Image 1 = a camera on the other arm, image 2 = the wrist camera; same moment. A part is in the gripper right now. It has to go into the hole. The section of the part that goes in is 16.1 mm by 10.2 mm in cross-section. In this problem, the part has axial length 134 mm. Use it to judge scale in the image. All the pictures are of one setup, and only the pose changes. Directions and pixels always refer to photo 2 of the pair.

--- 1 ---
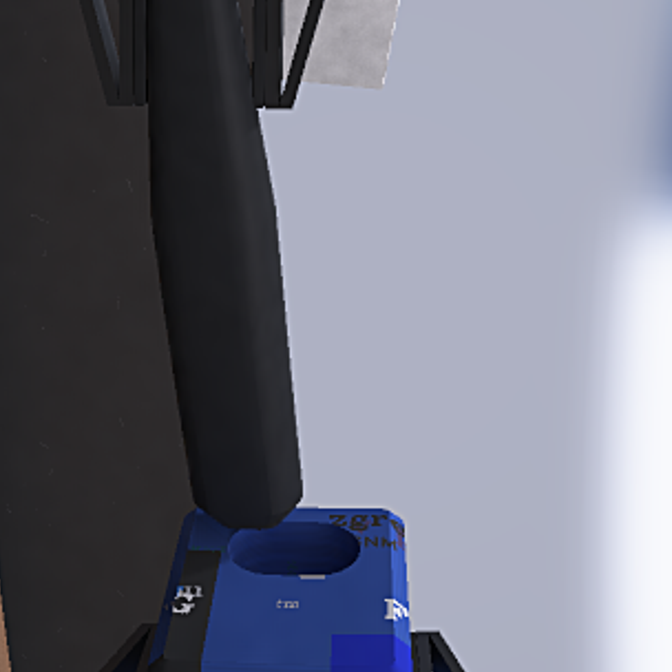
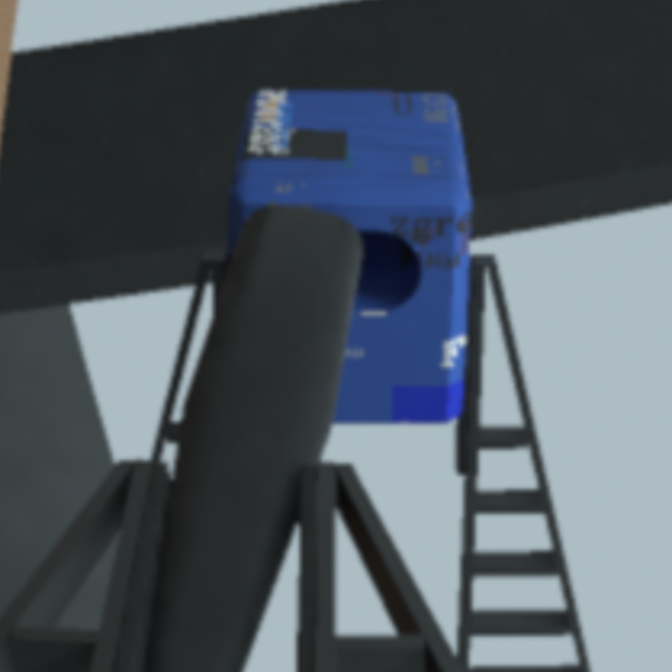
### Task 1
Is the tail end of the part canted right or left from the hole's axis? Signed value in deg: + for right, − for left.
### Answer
-4
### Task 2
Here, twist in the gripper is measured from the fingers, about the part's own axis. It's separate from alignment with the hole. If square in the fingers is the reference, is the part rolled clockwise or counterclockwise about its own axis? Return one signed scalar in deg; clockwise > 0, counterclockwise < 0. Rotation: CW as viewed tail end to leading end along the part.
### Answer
8
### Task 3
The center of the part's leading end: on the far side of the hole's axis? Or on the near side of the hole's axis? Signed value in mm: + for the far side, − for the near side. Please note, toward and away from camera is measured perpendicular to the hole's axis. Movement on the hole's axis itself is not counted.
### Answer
-6.2
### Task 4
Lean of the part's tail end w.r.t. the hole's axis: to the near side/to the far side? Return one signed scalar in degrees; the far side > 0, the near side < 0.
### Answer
0
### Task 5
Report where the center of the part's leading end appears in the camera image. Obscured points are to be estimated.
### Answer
(304, 229)
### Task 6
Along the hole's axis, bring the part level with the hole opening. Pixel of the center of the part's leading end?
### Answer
(304, 228)

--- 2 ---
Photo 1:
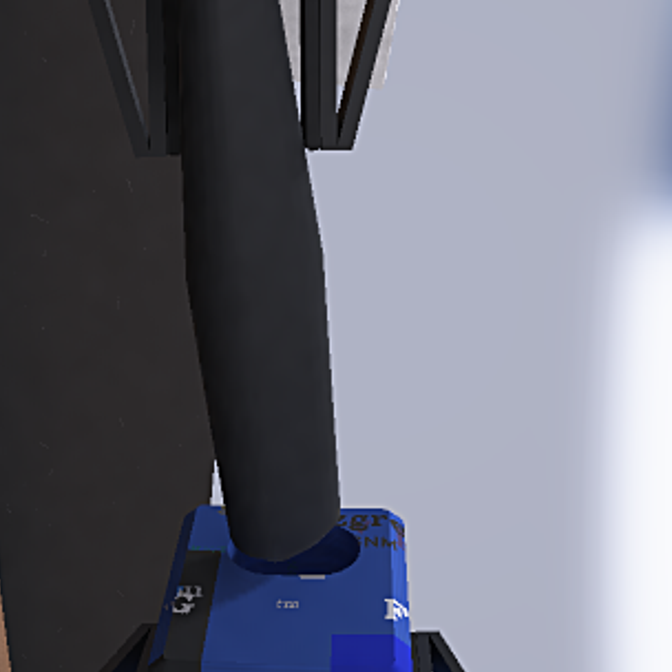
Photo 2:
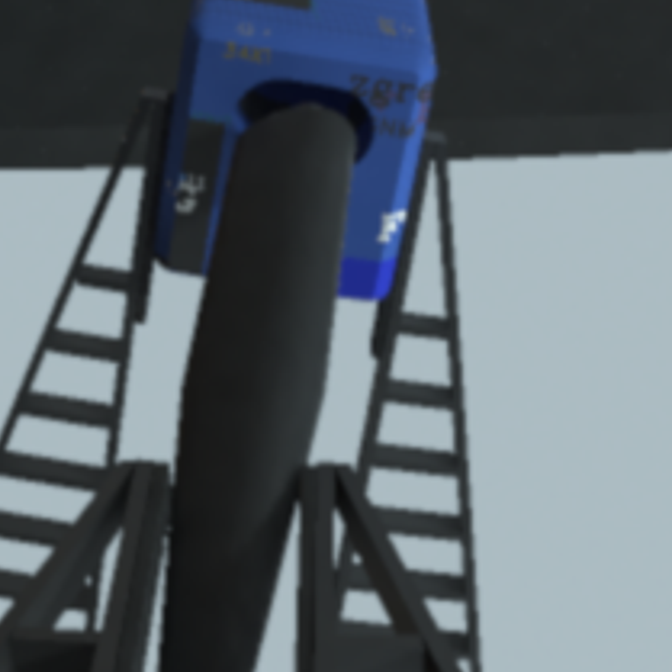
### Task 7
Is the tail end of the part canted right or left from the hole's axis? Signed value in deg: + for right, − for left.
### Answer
-4
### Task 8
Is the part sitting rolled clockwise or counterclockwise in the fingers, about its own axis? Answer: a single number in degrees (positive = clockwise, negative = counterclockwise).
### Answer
-25
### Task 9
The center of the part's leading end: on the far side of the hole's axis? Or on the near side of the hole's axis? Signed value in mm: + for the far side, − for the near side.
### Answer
-0.4
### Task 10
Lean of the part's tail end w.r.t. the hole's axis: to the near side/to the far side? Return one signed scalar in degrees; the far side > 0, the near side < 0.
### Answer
12
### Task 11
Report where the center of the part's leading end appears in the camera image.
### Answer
(297, 127)
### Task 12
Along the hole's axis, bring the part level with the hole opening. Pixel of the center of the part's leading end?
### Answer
(297, 123)

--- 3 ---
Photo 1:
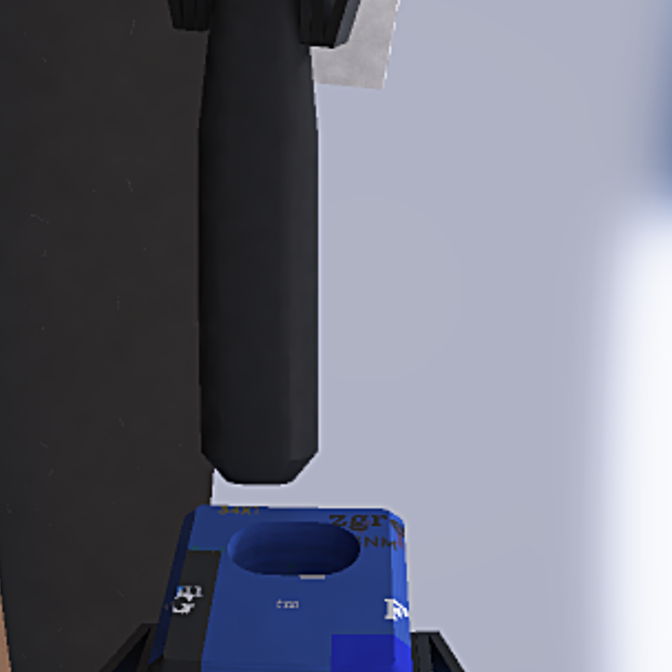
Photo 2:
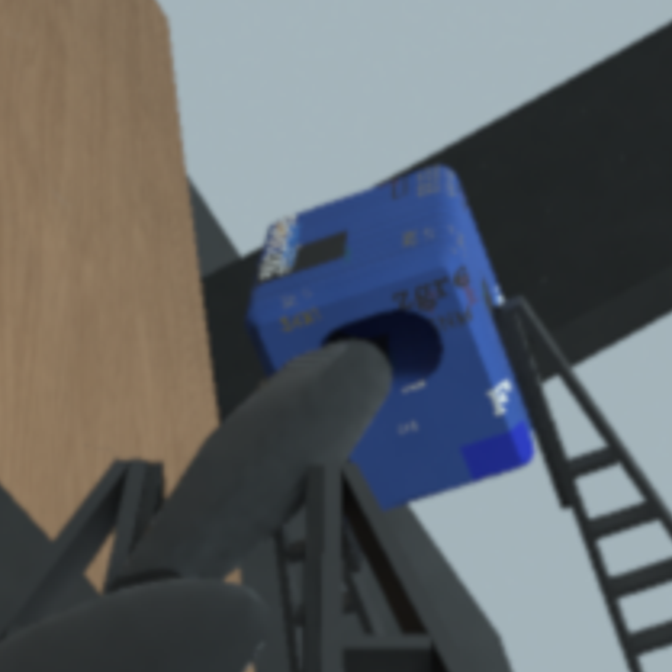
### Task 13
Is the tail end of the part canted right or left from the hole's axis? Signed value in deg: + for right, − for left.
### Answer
-7
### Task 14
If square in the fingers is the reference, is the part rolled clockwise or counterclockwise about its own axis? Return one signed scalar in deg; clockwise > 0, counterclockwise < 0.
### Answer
-19
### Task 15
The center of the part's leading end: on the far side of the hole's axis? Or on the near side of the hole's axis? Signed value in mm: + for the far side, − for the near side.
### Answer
-0.7
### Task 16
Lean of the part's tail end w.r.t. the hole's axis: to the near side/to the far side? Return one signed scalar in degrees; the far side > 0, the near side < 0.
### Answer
-15
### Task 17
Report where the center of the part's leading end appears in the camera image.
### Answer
(337, 377)
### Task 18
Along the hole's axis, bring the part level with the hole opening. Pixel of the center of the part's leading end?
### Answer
(341, 347)

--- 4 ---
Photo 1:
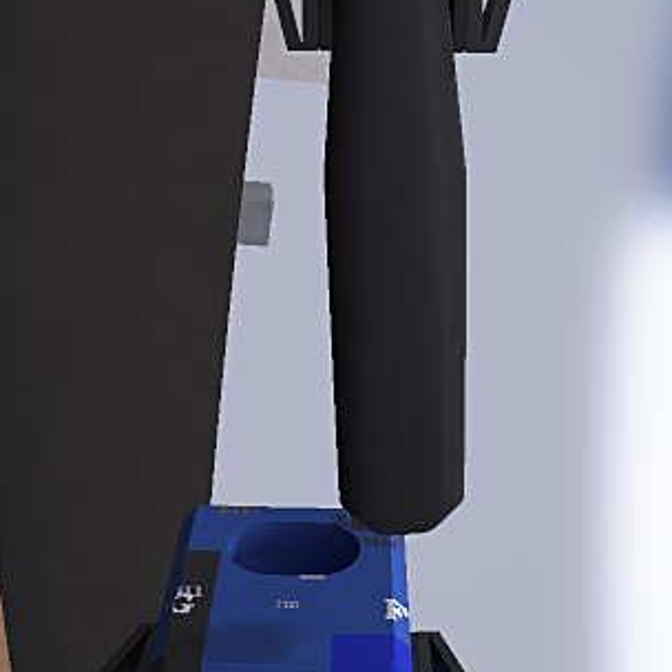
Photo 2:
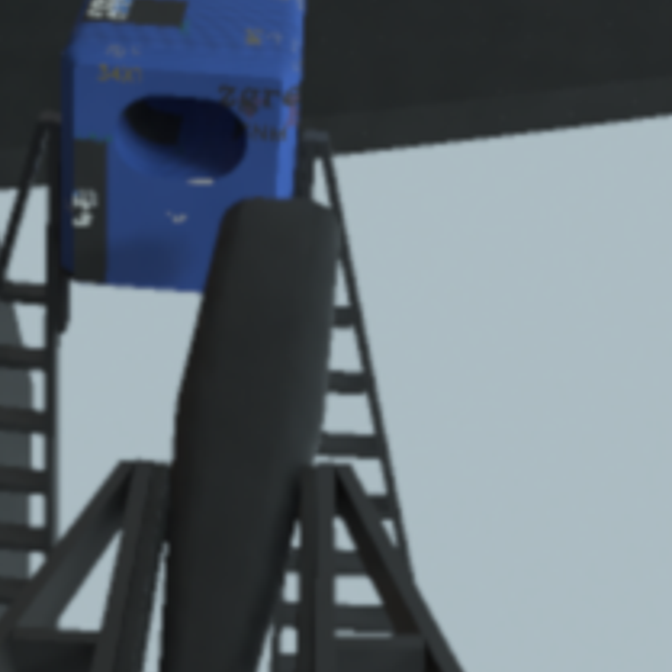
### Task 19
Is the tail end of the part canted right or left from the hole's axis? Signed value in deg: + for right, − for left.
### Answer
-3
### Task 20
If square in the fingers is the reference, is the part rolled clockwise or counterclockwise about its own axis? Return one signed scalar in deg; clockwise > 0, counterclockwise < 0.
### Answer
0
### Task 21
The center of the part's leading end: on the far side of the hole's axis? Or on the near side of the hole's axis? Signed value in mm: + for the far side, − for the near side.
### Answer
5.3
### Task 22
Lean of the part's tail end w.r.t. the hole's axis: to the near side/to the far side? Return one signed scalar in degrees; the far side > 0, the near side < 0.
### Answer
-1
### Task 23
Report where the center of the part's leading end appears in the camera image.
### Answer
(282, 218)
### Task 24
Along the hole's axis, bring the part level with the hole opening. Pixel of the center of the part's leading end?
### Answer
(284, 186)

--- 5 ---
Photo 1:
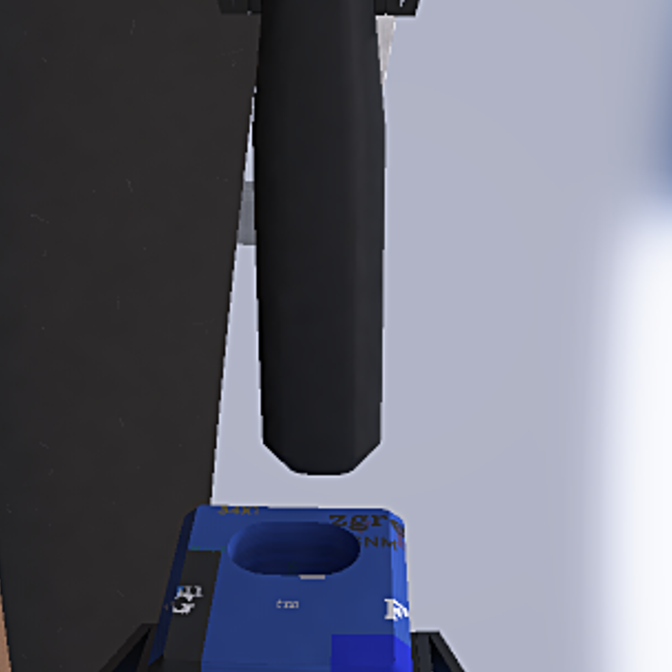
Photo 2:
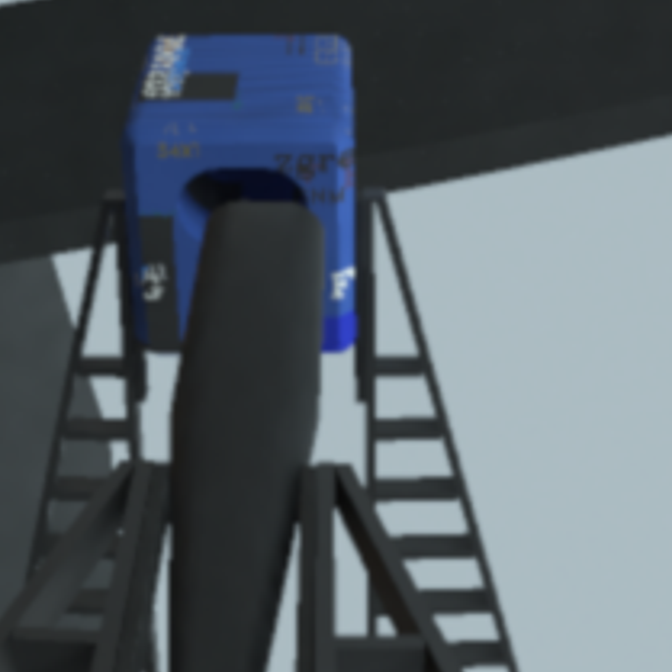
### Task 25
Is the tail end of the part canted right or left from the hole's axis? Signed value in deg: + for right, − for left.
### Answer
-1
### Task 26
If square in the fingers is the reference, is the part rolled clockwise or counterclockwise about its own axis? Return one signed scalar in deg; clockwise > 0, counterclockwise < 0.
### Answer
0
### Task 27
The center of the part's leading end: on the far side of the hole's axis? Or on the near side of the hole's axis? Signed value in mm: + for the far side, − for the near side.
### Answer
-4.1
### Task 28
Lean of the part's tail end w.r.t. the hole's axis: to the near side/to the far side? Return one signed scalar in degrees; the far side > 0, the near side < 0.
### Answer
-1
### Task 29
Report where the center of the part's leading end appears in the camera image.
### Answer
(265, 223)
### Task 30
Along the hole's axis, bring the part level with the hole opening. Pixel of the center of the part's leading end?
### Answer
(268, 184)

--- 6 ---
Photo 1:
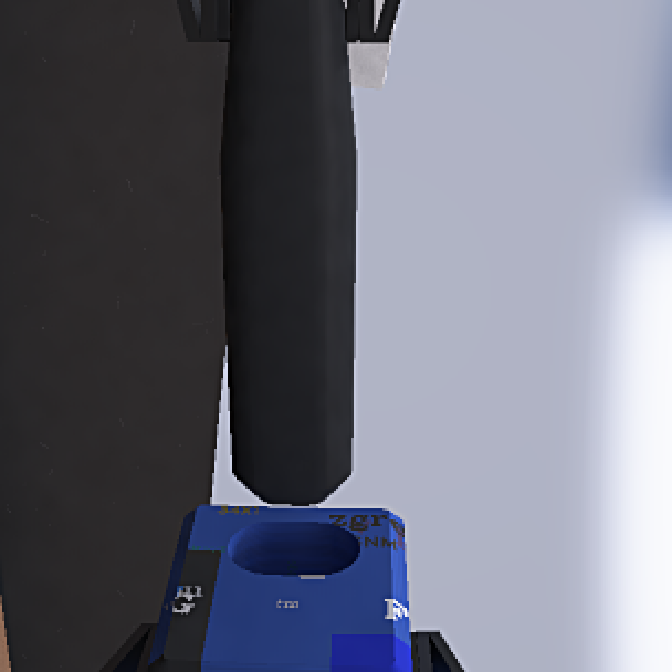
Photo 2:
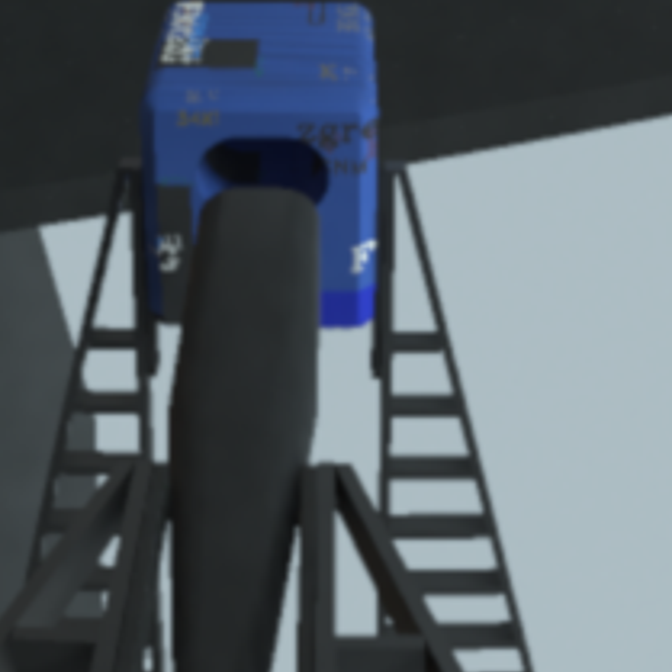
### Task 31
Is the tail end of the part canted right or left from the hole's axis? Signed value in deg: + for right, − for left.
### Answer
0
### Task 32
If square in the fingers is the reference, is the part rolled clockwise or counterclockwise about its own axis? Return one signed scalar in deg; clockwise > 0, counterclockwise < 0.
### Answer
0
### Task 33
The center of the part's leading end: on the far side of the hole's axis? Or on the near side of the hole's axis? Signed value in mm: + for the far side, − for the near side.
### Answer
0.0
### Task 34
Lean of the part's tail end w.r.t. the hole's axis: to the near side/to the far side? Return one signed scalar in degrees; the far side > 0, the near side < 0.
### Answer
0
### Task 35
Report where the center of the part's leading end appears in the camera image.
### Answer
(260, 208)
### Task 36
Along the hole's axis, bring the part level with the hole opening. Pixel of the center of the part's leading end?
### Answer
(263, 177)
